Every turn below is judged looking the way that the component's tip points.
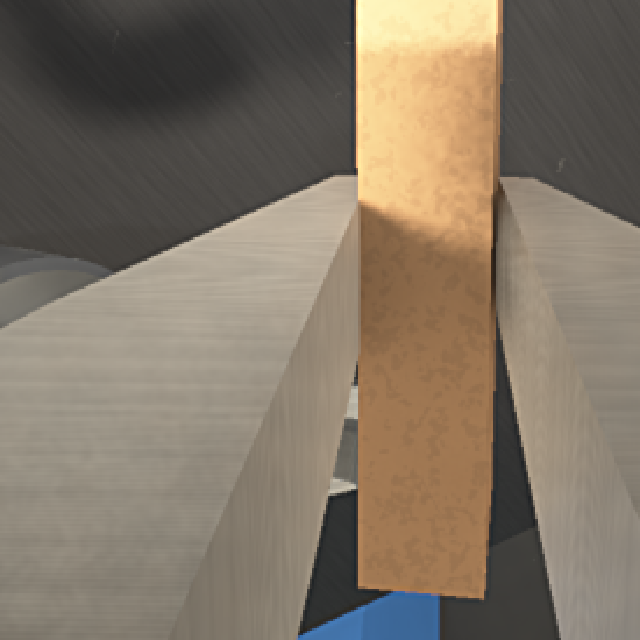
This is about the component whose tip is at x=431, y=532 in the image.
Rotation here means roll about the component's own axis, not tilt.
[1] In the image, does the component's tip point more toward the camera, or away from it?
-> Away

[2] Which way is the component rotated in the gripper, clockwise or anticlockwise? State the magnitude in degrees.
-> Clockwise, 6°
